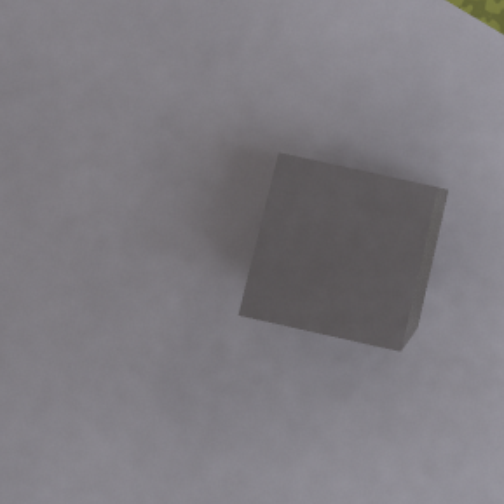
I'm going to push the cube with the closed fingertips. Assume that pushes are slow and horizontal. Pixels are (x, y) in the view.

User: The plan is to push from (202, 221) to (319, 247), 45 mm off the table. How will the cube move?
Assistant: It slides along with almost no turn.
